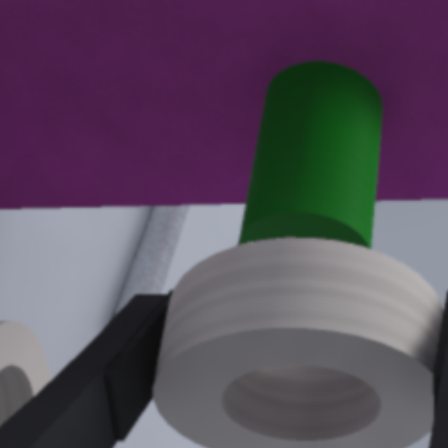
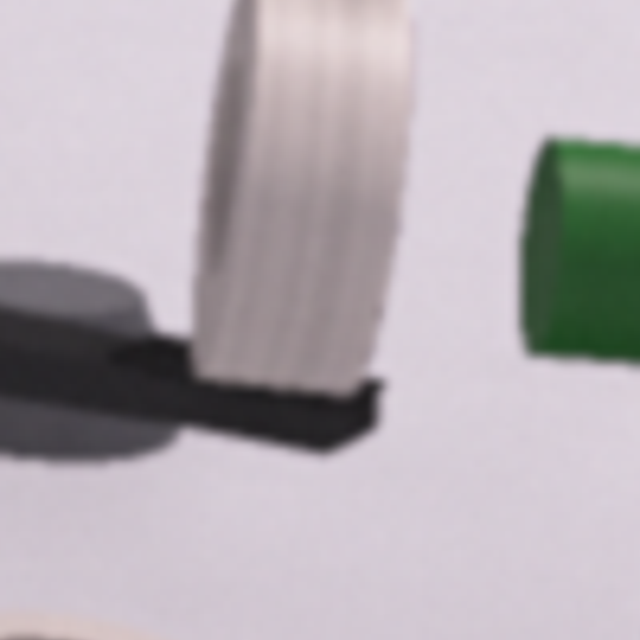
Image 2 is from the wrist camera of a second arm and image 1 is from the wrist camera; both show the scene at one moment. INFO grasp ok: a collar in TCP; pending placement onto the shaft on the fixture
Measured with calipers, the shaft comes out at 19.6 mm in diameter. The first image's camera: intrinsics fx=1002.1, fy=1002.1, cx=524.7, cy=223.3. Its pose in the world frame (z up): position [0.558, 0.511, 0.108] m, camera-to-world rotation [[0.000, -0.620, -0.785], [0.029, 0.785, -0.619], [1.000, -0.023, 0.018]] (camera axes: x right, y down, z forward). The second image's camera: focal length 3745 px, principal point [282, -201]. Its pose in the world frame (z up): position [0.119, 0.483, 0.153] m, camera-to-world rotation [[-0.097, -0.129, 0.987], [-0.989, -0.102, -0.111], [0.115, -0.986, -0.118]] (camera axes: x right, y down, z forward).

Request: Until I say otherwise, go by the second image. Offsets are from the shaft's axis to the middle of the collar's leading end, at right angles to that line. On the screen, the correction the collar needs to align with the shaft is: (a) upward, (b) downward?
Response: (b) downward
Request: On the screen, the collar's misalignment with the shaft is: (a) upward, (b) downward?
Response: (a) upward
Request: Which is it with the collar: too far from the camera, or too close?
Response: Too far from the camera, 4 mm.
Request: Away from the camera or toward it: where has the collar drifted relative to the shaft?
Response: Away from it
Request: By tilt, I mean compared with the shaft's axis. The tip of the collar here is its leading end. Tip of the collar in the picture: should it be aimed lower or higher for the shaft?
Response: higher
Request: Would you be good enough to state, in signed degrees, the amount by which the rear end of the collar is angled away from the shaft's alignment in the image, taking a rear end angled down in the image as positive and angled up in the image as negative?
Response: -2°
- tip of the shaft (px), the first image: [305, 252]
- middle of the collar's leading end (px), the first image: [310, 318]
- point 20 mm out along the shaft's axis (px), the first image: [289, 369]
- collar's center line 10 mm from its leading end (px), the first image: [304, 382]
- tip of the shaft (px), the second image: [539, 246]
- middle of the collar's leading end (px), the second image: [373, 186]
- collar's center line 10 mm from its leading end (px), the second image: [262, 172]
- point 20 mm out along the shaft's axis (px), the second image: [315, 226]
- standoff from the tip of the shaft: 0.015 m
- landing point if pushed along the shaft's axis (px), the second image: [535, 201]
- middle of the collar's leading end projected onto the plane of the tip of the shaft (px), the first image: [320, 234]
